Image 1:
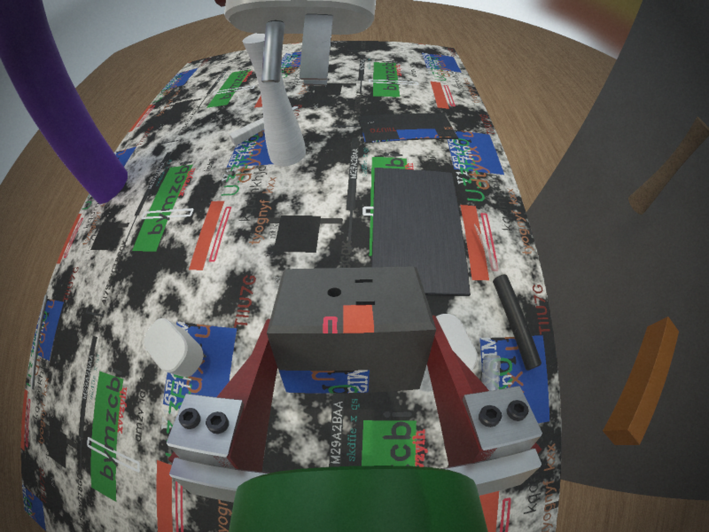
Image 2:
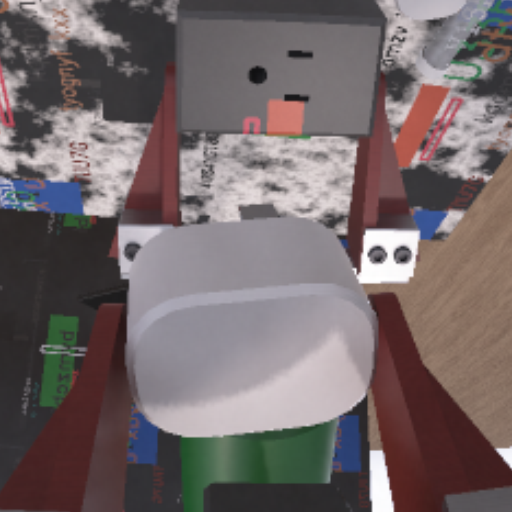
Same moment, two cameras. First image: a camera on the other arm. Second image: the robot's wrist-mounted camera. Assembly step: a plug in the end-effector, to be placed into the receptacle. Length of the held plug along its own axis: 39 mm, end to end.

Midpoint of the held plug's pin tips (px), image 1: [293, 82]
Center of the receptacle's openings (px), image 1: [350, 291]
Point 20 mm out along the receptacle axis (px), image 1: [349, 244]
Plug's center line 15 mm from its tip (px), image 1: [298, 28]
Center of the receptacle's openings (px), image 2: [279, 76]
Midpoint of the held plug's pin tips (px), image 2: [229, 240]
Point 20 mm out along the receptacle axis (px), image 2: [284, 106]
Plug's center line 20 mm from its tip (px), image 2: [241, 297]
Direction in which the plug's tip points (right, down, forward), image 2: [-0.16, -0.42, 0.89]
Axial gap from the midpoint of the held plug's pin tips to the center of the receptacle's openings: 70.6 mm
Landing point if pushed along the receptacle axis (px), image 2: [229, 91]
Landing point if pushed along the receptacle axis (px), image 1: [312, 301]

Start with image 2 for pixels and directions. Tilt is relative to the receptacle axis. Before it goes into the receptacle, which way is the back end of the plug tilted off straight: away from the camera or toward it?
The back end is tilted 6° toward the camera.

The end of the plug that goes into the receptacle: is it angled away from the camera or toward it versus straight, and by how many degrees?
Away from the camera, 6°

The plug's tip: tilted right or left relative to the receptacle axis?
Left

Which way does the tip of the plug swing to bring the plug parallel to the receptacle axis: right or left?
Right

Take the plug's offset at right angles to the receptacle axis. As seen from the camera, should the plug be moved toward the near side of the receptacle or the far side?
near

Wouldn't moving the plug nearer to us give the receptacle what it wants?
Yes

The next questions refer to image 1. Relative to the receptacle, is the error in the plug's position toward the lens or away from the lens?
Toward the lens

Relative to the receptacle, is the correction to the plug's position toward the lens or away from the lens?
Away from the lens

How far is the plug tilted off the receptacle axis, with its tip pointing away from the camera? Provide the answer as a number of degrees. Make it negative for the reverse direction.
-6
